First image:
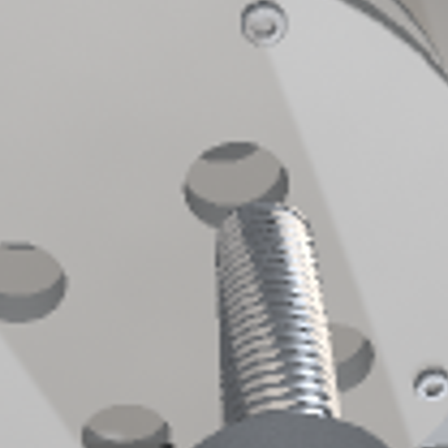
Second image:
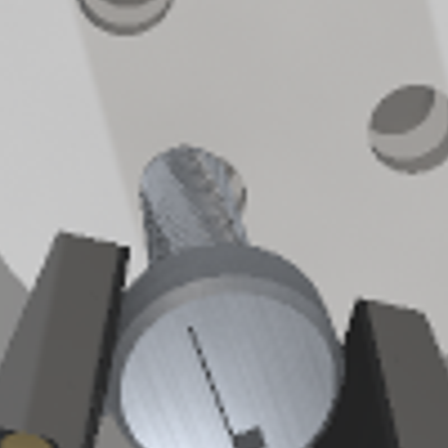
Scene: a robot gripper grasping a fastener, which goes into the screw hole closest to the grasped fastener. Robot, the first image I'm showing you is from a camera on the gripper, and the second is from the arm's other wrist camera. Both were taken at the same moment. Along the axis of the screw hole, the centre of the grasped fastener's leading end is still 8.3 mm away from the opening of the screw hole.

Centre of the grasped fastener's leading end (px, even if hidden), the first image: [264, 240]
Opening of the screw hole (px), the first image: [236, 187]
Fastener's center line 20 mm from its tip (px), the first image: [271, 317]
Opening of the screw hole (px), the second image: [199, 197]
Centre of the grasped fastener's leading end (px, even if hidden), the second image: [184, 187]
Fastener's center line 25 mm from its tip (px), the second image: [197, 246]
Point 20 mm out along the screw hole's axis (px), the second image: [203, 240]
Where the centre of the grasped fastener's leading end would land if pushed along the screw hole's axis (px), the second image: [182, 170]
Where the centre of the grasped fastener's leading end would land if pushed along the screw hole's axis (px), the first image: [258, 211]
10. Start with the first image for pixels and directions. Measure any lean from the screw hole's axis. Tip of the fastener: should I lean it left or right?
Left.
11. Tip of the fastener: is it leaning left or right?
Right.
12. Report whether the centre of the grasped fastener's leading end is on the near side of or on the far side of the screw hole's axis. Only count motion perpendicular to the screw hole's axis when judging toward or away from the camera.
Far side
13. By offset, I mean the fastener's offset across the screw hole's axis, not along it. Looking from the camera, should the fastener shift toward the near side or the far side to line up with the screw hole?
Near side
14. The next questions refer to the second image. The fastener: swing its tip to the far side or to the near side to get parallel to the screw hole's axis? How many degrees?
1° to the far side
